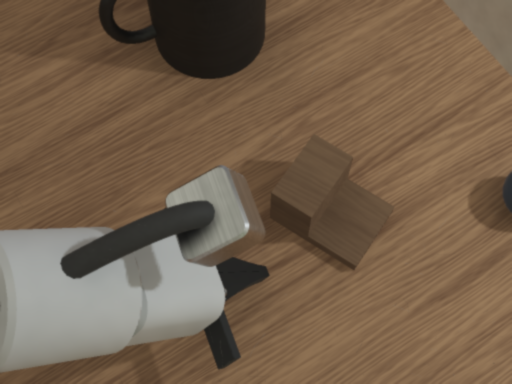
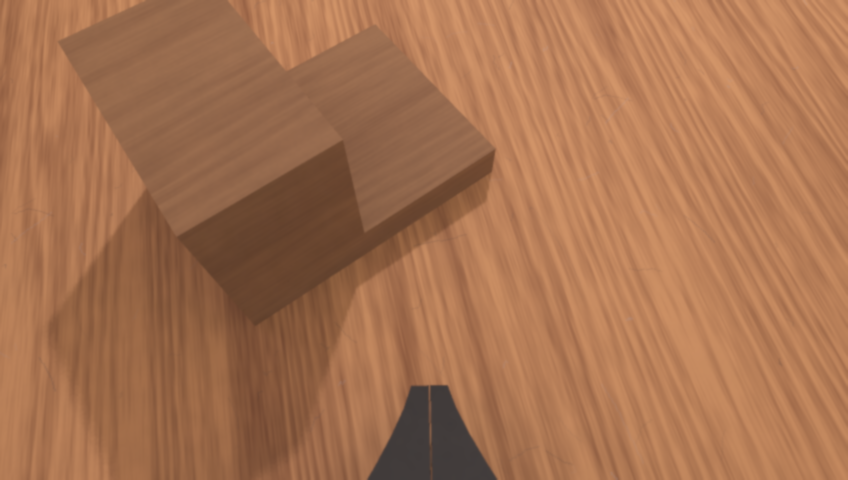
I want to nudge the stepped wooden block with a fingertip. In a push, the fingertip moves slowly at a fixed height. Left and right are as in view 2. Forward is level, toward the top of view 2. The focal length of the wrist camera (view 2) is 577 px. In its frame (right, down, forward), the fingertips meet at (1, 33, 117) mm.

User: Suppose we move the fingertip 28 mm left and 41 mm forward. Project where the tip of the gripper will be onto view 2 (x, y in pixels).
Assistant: (310, 225)

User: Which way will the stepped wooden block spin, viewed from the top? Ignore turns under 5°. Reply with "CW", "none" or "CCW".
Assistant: none
